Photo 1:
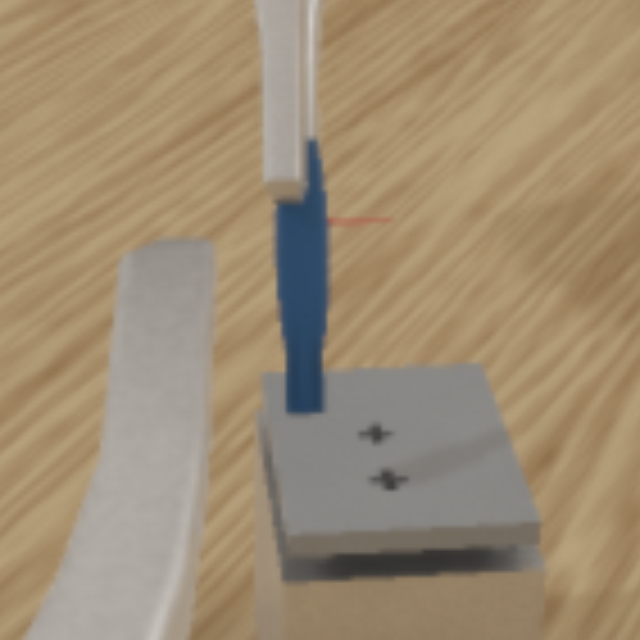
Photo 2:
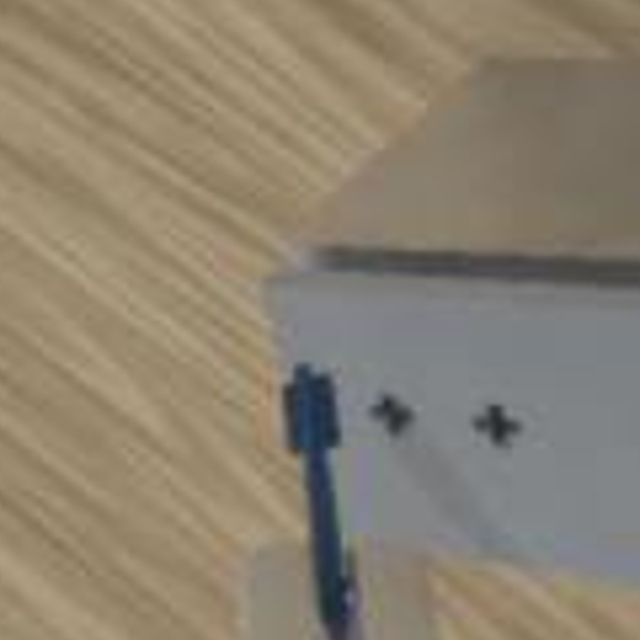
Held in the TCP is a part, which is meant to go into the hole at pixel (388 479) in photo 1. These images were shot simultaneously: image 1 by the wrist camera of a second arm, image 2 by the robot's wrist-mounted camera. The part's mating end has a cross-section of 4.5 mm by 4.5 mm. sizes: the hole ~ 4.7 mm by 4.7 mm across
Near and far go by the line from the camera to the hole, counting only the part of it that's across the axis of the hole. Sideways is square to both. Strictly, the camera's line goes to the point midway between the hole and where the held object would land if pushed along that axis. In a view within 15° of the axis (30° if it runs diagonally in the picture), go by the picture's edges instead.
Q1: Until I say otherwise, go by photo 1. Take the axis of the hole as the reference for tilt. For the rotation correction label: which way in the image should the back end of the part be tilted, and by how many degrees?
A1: Right, 2°
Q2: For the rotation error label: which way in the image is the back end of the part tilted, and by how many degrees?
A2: Left, 2°
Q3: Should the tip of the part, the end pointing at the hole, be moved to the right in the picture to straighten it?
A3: No
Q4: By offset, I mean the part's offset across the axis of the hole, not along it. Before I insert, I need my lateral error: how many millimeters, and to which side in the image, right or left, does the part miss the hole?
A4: 10.4 mm, left
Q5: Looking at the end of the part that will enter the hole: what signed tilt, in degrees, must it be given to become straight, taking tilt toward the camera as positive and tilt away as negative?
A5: -34°
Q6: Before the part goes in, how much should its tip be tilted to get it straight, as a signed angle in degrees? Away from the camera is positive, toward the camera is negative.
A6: +34°
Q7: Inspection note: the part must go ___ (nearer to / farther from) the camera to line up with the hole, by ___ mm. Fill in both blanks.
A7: Farther from, 1.8 mm
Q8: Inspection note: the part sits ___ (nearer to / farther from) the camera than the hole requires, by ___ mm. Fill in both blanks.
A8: Nearer to, 1.8 mm
